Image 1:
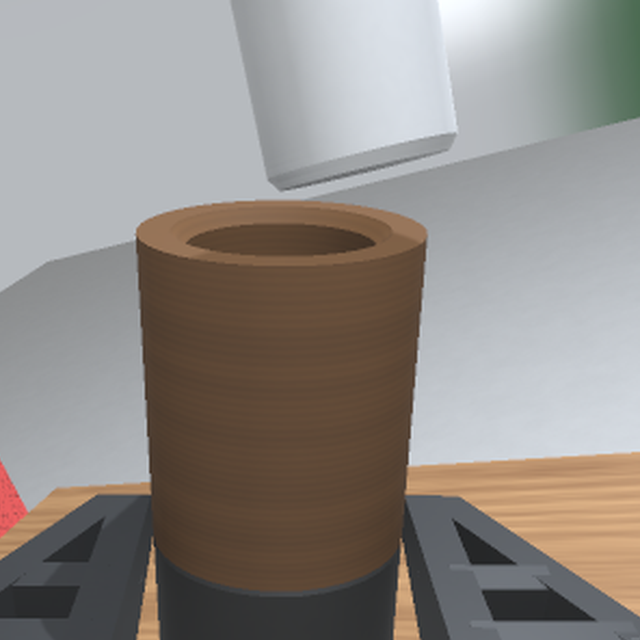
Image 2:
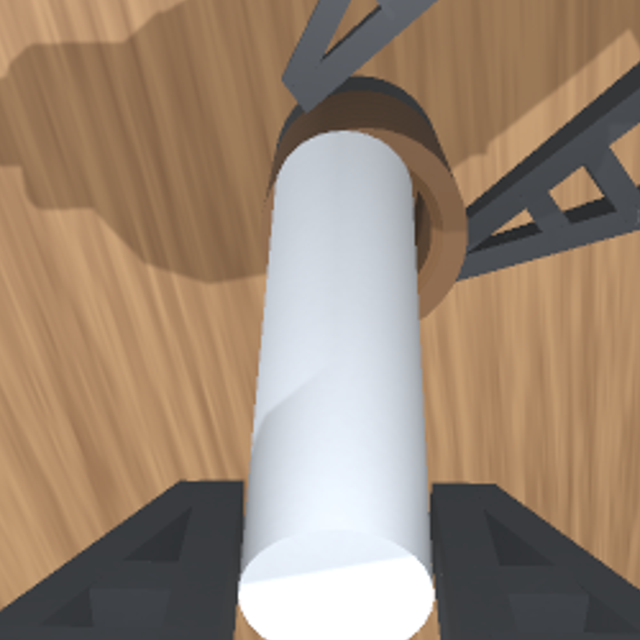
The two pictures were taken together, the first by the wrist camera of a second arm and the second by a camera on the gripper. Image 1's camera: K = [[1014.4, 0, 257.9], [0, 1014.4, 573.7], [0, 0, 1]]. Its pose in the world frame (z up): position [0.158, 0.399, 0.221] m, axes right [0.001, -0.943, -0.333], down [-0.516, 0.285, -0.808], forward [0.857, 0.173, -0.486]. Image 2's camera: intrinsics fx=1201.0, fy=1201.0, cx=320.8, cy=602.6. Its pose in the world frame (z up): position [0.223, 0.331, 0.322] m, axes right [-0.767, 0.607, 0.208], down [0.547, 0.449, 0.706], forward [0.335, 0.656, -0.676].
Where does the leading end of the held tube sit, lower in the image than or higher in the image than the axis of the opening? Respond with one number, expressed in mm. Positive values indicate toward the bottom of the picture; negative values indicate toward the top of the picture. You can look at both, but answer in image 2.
-6

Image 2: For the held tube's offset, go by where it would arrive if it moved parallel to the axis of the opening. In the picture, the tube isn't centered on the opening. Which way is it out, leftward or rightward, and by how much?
Leftward, 2 mm

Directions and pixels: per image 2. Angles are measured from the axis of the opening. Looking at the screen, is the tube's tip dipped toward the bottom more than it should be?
No

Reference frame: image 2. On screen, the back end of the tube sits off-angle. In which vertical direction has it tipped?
Down
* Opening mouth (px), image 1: [281, 229]
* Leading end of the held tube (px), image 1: [363, 170]
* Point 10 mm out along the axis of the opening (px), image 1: [283, 90]
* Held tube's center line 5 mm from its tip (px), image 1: [350, 99]
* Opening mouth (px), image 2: [364, 237]
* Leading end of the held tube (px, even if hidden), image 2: [343, 191]
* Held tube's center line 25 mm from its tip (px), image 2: [340, 334]
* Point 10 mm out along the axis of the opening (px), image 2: [366, 262]
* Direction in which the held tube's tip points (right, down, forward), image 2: [0.02, -0.75, 0.66]
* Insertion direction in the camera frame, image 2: [0.01, -0.52, 0.86]
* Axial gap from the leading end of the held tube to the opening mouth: 5 mm
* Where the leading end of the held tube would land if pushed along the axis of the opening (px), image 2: [343, 182]
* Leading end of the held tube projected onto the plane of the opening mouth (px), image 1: [360, 235]

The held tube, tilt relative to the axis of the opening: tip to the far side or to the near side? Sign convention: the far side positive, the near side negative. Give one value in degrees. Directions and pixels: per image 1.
-11.5

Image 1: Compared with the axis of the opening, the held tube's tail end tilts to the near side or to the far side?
Far side
